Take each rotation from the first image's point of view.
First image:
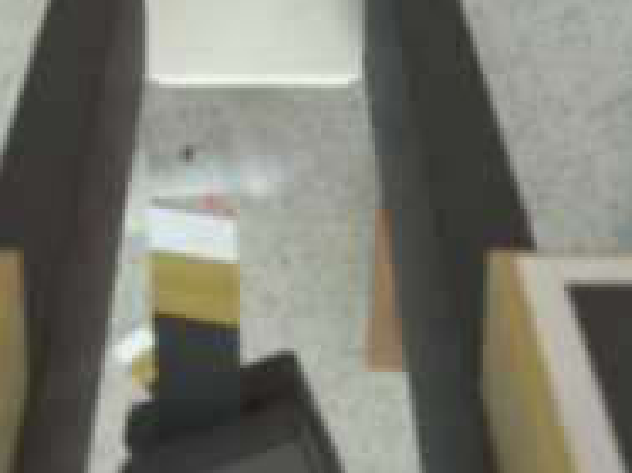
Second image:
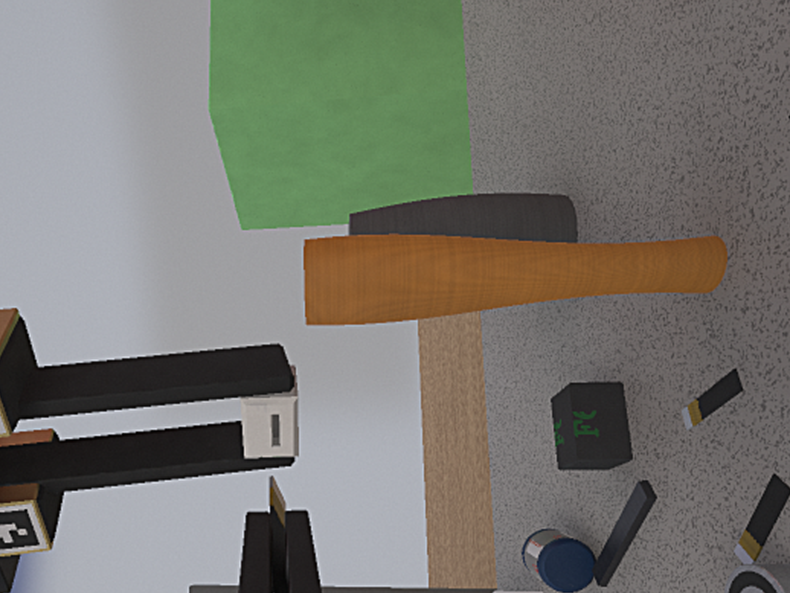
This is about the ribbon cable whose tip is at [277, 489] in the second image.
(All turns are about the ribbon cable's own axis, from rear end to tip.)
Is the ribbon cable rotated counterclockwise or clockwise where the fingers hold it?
clockwise
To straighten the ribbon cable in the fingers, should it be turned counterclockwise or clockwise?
counterclockwise
